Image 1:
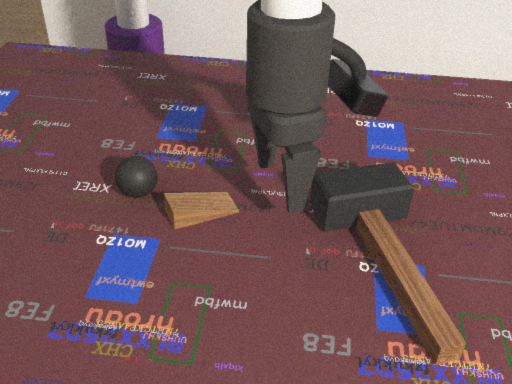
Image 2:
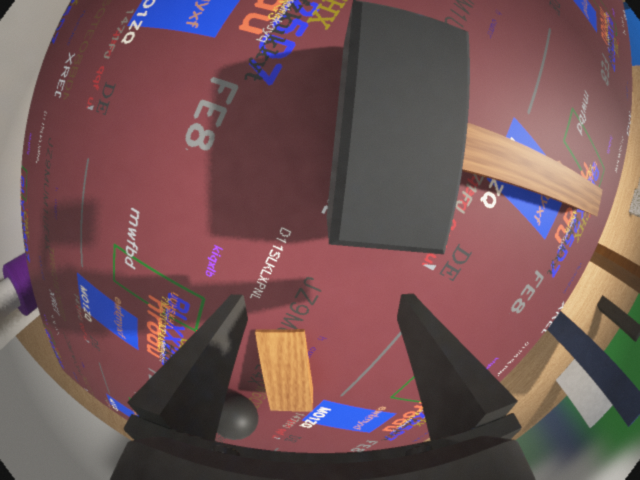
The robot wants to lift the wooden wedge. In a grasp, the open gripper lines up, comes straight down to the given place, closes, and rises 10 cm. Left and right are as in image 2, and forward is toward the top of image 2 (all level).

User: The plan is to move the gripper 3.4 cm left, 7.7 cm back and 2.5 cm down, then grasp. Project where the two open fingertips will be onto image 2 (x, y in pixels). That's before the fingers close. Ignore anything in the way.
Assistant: (229, 367) and (323, 373)

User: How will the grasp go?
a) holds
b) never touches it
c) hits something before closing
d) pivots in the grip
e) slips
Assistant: a
